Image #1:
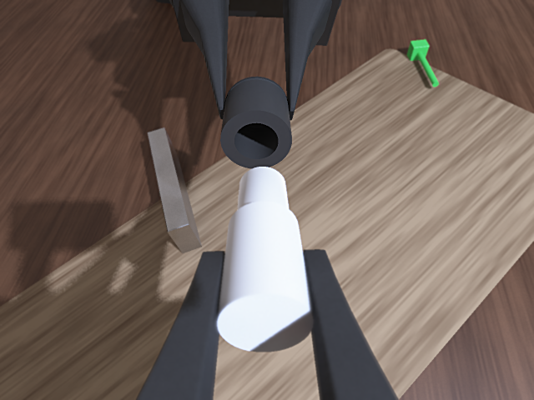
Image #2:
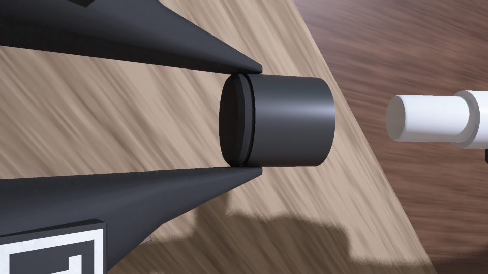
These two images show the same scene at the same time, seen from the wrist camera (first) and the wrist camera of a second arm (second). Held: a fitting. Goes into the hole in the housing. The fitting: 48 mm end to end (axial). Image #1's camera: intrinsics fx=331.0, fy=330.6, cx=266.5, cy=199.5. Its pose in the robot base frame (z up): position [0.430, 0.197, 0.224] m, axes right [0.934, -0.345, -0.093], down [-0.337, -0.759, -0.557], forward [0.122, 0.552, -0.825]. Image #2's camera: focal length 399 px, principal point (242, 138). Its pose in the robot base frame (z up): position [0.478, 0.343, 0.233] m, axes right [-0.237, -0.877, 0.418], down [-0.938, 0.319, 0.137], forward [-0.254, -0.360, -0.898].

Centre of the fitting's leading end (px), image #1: (262, 185)
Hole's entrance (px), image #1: (256, 142)
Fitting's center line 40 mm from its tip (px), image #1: (264, 289)
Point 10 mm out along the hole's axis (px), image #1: (256, 159)
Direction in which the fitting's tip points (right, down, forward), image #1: [-0.02, -0.57, 0.82]
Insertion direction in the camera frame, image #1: [-0.02, -0.72, 0.69]
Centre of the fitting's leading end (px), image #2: (395, 118)
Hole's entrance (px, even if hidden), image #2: (313, 122)
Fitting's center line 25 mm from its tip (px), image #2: (473, 119)
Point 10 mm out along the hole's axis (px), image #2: (344, 123)
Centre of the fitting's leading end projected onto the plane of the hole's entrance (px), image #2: (317, 115)
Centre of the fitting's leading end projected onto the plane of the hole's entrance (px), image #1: (261, 136)

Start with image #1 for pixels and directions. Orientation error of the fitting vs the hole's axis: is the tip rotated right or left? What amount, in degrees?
0°

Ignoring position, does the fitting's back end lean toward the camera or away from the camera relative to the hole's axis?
Toward

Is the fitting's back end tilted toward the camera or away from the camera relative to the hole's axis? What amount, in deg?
Toward, 11°

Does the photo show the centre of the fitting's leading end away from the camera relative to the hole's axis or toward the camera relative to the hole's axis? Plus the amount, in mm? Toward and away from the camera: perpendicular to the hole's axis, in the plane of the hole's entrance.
Toward, 3 mm

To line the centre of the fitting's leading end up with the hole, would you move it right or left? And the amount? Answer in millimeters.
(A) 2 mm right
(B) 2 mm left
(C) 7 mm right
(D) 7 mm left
B
